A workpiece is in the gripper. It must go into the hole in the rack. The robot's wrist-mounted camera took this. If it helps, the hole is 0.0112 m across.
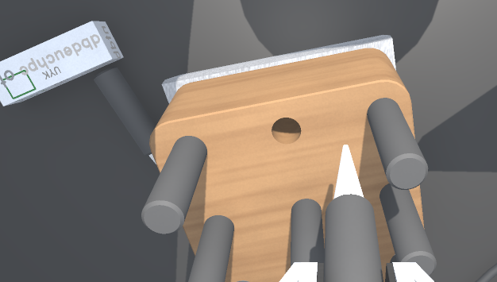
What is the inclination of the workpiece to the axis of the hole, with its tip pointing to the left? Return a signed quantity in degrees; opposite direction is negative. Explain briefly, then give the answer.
Tip at [345, 147]
50 mm back along its center line: [351, 243]
If it were straight, that would be at [364, 244]
The difference has a component of 13.5 px to the left
At about 4.2 px/mm, that's 13.5 / 4.2 = 3.2 mm
Its back end leans asin(3.2 / 50) = 4° that way, so its tip points to the right
So: -4
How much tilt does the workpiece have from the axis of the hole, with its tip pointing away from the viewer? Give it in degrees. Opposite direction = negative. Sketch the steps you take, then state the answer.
If it were straight, the workpiece would be seen about 28° from end-on
It's seen about 27° from end-on
Its back end leans 28 - 27 = 1° toward the viewer, so its tip points away from the viewer
So: 1
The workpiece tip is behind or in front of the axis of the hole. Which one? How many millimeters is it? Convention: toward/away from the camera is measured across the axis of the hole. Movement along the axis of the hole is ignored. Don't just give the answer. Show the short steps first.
Tip at [345, 147], hole at [286, 130]
Gap along the axis ≈ 26.3 mm
Pushed straight in, it lands at [339, 114]
Its miss has a component of 12.3 px toward the viewer
Scale that way ≈ 2.41 px/mm
Offset = 12.3 / 2.41 = 5.1 mm
So: In front, 5.1 mm
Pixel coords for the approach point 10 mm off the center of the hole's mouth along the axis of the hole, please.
[285, 142]
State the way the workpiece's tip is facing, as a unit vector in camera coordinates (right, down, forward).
[0.00, -0.49, 0.87]
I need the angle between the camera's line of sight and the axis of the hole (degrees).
26°
